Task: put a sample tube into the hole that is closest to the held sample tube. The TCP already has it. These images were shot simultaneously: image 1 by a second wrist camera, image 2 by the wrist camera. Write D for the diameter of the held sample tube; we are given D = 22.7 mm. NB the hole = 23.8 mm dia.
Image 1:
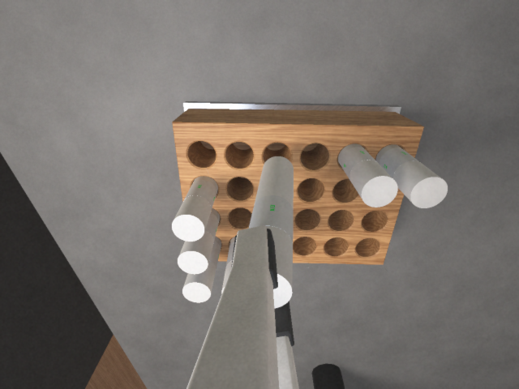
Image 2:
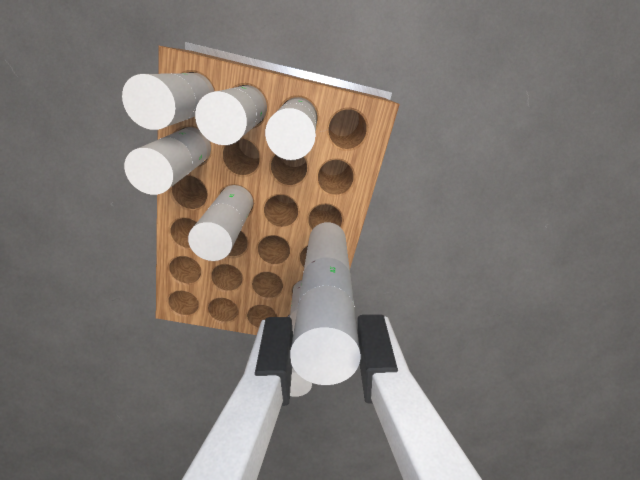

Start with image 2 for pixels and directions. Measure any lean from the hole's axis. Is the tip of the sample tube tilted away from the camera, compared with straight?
Yes
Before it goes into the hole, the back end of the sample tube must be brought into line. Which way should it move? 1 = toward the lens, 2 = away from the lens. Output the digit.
2
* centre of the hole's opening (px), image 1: (277, 156)
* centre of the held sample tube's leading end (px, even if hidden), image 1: (278, 170)
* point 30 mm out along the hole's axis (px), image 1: (278, 171)
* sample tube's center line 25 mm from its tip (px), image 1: (276, 186)
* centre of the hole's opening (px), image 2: (325, 220)
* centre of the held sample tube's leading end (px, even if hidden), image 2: (327, 239)
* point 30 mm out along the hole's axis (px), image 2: (325, 239)
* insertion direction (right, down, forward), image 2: [0.00, -0.44, 0.90]
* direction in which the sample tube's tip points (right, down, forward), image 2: [0.03, -0.35, 0.94]
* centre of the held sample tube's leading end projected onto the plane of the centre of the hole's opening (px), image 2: (326, 220)
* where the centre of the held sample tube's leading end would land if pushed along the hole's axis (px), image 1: (276, 155)
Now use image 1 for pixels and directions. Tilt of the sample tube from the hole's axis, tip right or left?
right
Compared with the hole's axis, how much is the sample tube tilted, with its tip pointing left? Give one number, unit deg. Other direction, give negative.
-6
